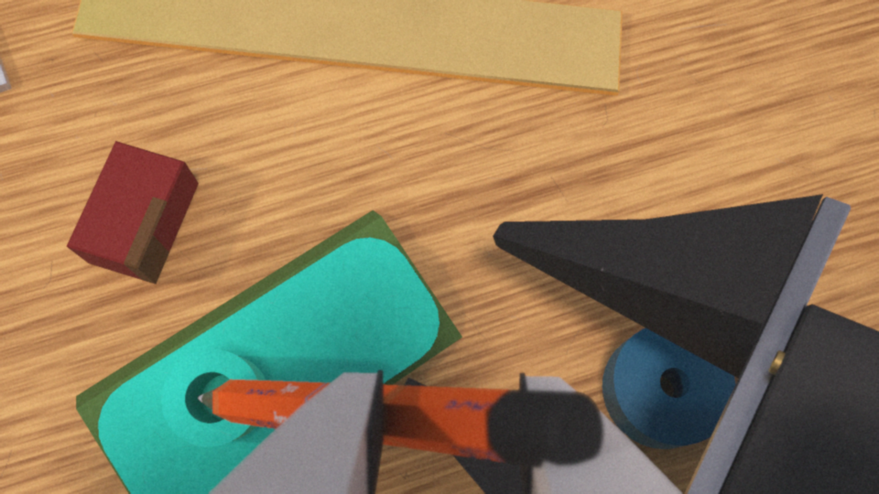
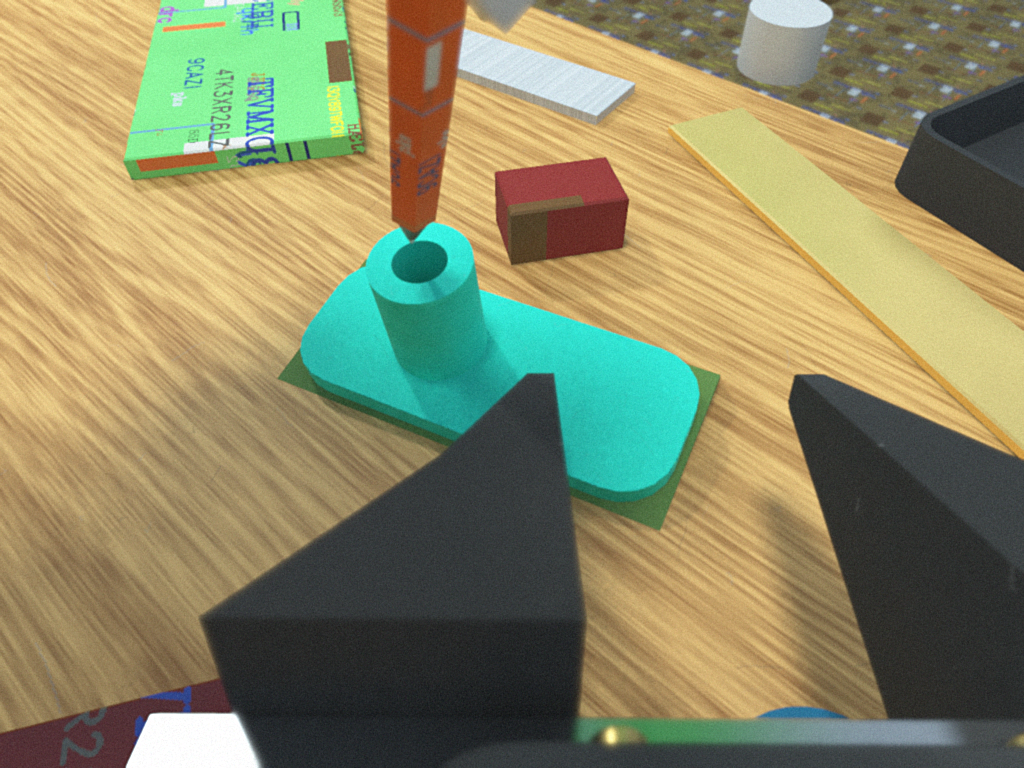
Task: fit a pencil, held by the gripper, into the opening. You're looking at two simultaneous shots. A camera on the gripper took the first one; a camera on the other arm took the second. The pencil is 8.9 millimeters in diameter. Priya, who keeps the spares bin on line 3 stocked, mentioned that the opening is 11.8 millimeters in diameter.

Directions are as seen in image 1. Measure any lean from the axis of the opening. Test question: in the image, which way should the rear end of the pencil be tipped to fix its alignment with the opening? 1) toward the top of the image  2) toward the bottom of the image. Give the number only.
1
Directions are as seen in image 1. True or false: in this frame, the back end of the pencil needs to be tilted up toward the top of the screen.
True
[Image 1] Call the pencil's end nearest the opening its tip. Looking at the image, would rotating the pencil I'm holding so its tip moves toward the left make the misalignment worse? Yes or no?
Yes
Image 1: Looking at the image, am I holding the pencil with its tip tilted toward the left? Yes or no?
Yes
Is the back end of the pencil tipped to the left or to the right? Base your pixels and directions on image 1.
right
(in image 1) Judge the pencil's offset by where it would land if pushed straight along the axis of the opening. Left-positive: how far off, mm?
1.7 mm
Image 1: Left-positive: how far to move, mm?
-1.7 mm
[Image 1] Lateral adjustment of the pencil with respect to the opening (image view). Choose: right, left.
Right
